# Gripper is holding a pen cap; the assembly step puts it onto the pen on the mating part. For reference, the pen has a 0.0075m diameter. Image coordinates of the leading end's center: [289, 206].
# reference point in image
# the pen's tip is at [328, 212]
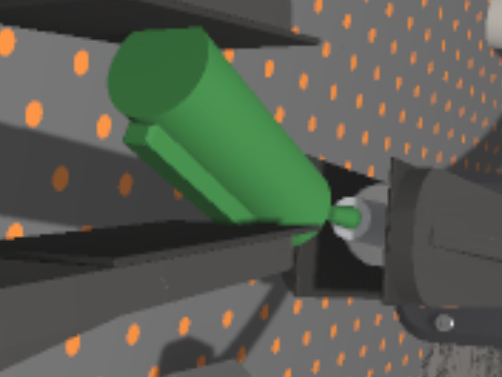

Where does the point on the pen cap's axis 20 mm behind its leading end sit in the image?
[229, 143]
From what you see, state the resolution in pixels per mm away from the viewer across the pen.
6.1
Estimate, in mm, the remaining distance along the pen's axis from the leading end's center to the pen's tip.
10 mm
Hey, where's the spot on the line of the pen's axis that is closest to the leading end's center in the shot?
[299, 206]
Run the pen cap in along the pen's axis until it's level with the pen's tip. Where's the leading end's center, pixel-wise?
[319, 213]
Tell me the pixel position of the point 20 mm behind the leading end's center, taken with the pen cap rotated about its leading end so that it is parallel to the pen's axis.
[218, 189]
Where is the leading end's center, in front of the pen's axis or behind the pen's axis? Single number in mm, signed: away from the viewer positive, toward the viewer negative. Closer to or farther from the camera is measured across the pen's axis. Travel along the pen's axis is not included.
1
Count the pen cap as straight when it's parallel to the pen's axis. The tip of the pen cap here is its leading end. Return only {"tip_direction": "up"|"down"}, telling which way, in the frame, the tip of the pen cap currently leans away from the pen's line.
{"tip_direction": "down"}
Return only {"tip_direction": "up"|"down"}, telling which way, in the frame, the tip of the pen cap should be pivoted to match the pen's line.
{"tip_direction": "up"}
